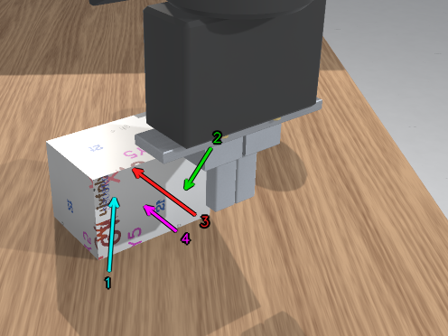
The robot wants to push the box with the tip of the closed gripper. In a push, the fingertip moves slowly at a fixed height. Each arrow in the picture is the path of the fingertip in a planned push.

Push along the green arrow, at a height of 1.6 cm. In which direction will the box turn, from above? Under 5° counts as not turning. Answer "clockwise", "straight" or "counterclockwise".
clockwise
